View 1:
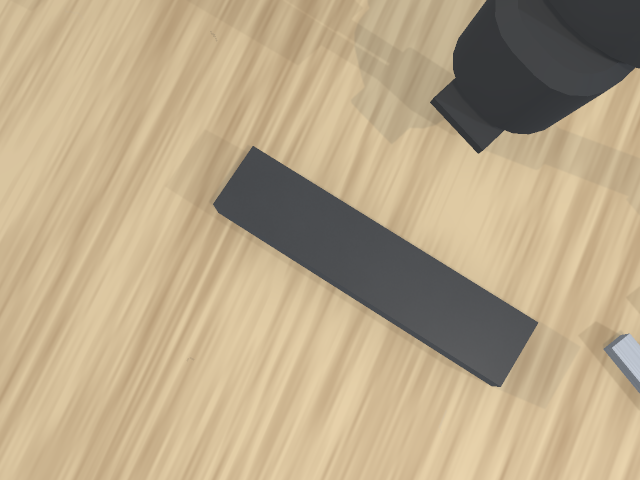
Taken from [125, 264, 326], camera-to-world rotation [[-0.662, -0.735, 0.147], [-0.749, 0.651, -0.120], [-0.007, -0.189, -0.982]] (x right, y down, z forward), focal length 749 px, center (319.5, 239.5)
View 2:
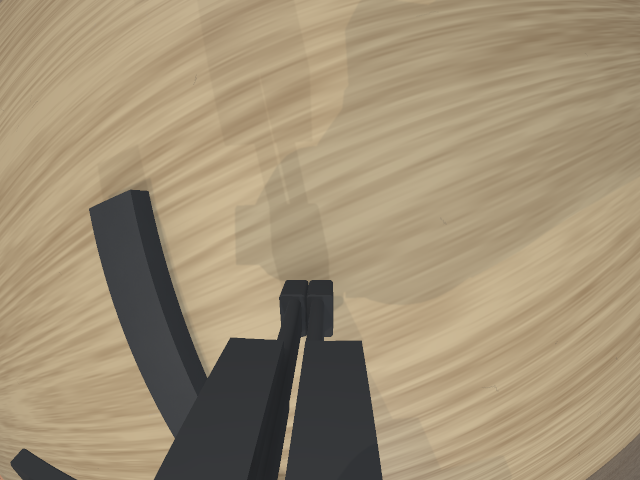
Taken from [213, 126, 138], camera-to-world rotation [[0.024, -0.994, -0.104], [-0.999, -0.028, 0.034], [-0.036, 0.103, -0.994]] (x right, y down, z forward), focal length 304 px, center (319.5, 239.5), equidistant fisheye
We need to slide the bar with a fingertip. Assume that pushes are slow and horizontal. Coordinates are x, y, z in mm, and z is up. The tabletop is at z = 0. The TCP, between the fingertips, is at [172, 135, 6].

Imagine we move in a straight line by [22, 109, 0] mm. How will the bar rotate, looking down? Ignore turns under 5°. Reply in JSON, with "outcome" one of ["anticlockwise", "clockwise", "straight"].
{"outcome": "anticlockwise"}

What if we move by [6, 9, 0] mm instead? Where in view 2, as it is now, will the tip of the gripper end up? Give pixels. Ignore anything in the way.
[290, 285]
